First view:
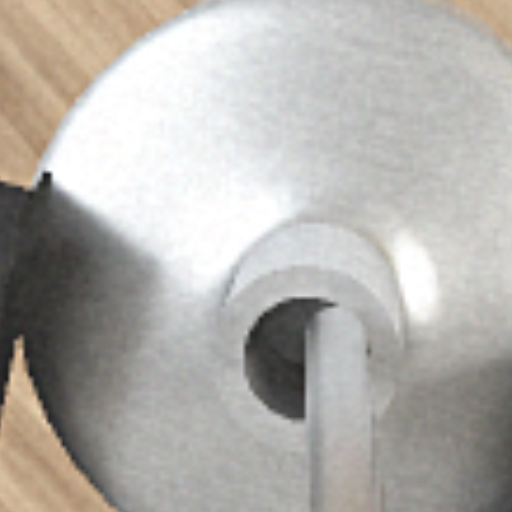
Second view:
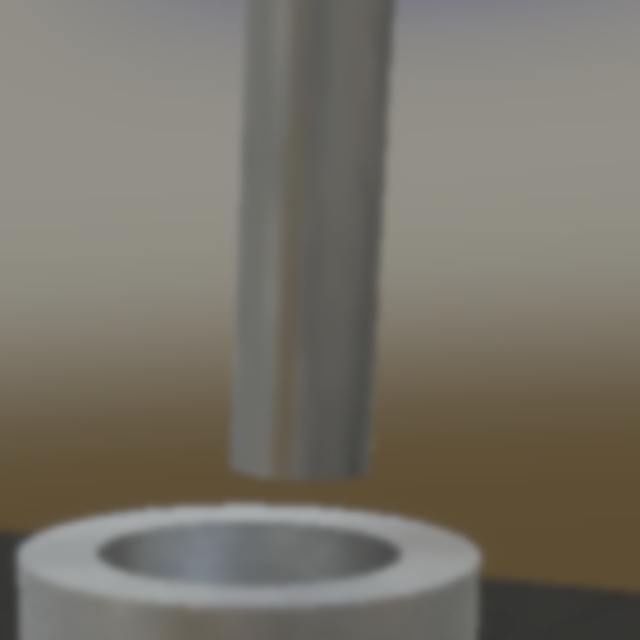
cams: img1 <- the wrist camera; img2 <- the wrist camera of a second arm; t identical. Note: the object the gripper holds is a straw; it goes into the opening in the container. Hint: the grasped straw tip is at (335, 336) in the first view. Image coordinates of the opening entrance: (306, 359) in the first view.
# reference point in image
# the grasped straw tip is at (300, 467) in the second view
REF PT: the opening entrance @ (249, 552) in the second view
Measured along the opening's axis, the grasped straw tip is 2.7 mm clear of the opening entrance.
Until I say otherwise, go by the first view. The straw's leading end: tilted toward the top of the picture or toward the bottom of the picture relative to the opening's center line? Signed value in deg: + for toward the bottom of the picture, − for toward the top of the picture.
0
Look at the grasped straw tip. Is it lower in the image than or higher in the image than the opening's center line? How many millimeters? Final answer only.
higher, 2.7 mm
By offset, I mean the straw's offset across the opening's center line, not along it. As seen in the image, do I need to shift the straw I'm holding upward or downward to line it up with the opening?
downward
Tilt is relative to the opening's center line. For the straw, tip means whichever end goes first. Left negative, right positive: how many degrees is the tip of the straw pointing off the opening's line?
-2°
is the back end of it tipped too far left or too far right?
right
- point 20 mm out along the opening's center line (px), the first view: (298, 399)
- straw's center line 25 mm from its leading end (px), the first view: (338, 387)
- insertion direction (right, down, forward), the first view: [0.01, -0.34, 0.94]
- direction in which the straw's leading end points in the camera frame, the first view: [-0.02, -0.34, 0.94]
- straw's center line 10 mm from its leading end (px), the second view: (311, 203)
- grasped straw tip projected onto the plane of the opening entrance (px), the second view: (299, 534)
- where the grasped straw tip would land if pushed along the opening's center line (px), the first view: (335, 332)
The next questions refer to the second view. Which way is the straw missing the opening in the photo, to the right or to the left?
It's missing it to the right.
